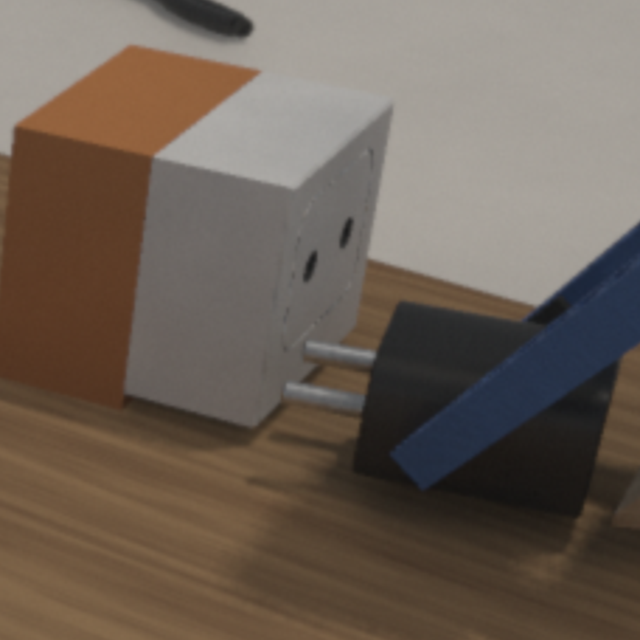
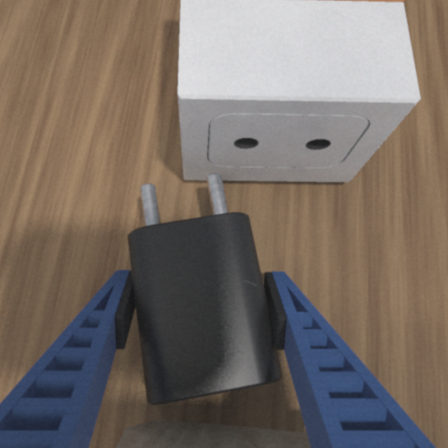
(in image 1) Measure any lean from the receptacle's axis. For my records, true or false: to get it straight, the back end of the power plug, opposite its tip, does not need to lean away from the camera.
True
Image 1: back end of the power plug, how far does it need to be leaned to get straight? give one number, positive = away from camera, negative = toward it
-10°
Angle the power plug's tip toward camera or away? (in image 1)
away
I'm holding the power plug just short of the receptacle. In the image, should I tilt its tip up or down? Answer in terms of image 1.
Up
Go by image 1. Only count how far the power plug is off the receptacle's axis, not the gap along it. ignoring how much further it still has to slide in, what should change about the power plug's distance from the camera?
make it farther
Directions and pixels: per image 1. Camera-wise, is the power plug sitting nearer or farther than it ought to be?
nearer
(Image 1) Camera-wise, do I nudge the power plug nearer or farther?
farther
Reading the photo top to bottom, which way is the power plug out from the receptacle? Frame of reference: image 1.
Toward the bottom
